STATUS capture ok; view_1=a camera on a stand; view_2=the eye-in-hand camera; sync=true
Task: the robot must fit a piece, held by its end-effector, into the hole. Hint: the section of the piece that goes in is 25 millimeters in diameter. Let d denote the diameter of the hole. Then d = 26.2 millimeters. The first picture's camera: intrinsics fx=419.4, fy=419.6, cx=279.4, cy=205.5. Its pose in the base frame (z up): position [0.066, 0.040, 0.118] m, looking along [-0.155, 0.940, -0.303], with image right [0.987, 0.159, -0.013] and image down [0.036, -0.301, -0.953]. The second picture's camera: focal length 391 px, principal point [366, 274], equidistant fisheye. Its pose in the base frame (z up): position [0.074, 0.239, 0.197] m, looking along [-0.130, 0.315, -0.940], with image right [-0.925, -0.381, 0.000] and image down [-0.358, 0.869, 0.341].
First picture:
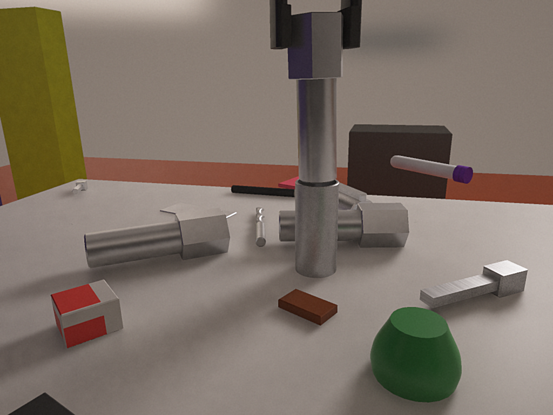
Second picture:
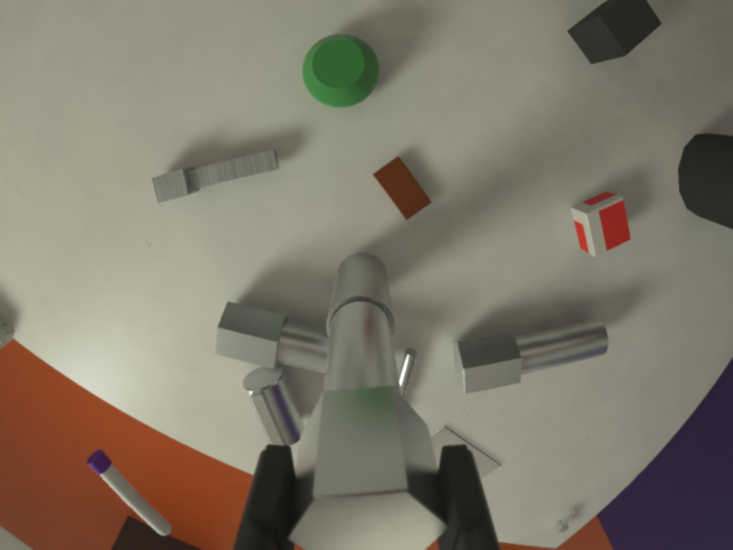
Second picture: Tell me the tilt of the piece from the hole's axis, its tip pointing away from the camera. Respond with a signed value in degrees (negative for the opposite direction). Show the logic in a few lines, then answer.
Tip at [360, 327]
50 mm back along its center line: [362, 400]
If it were straight, that would be at [357, 400]
The difference has a component of 0.1 px toward the camera
At about 2.47 px/mm, that's 0.1 / 2.47 = 0.0 mm
Its rear end leans asin(0.0 / 50) = 0° that way
So: 0
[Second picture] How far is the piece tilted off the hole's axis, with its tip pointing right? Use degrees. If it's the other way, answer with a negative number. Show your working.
Tip at [360, 327]
50 mm back along its center line: [362, 400]
If it were straight, that would be at [357, 400]
The difference has a component of 4.7 px right
At about 3.21 px/mm, that's 4.7 / 3.21 = 1.5 mm
Its rear end leans asin(1.5 / 50) = 2° that way, so its tip points left
So: -2
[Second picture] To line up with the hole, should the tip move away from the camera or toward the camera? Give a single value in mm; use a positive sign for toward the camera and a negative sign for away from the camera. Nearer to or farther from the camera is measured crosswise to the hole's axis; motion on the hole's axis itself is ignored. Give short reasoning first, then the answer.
The second picture: tip at [360, 327], hole at [360, 327]
The first picture: tip at [317, 179], hole at [317, 181]
Let g be the gap along the axis, d the offset away from the second picture's camera, and s the offset to the right in the second picture
s ≈ -0.1 mm
In the second picture it looks -0.2 mm out along the axis: 0.46 g + 0.89 d = -0.2
In the first picture it looks 1.5 mm out along the axis: 0.97 g + 0.24 d - 0.07 s = 1.5
Solving: g = 1.8 mm, d = -1.2 mm
So: -1.2
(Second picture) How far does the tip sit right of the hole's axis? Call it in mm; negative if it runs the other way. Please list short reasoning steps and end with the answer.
Tip at [360, 327], hole at [360, 327]
Gap along the axis ≈ 1.9 mm
Pushed straight in, it lands at [360, 325]
Its miss has a component of 0.2 px left
Scale that way ≈ 2.33 px/mm
Offset = 0.2 / 2.33 = 0.1 mm
So: -0.1
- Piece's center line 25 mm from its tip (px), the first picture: [317, 141]
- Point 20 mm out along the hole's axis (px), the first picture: [317, 151]
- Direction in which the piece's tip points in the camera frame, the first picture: [0.04, 0.95, 0.31]
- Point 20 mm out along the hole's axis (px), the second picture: [359, 351]
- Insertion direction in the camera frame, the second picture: [0.00, -0.34, 0.94]
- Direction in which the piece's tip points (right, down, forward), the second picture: [-0.03, -0.34, 0.94]
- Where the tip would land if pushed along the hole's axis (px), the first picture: [317, 181]
